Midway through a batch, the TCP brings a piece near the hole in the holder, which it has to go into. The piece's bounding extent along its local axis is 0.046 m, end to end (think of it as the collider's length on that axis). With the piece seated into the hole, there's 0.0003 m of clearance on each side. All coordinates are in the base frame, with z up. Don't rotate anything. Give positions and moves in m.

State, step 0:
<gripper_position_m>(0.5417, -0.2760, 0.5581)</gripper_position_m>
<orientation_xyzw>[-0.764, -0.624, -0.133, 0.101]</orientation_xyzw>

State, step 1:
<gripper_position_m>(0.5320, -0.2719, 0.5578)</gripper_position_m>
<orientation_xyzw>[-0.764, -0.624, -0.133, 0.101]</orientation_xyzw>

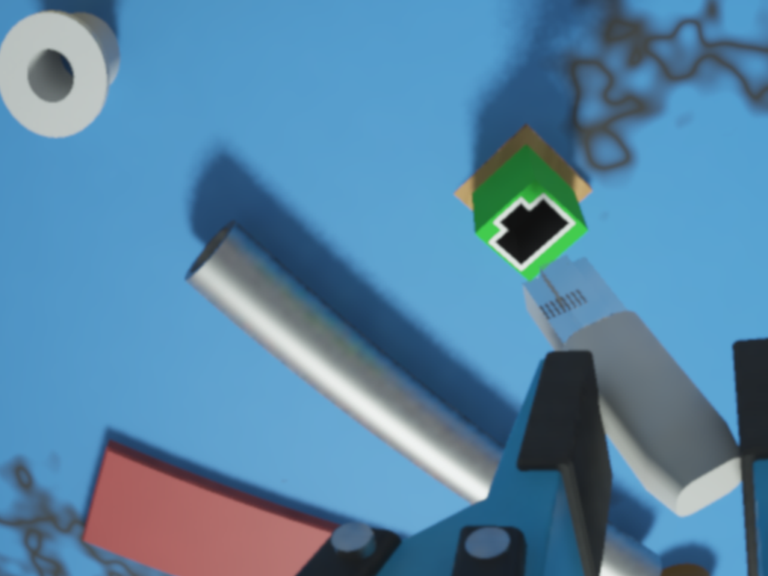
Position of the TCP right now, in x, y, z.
(0.5320, -0.2719, 0.5578)
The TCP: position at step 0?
(0.5417, -0.2760, 0.5581)
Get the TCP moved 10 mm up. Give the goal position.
(0.5320, -0.2719, 0.5678)
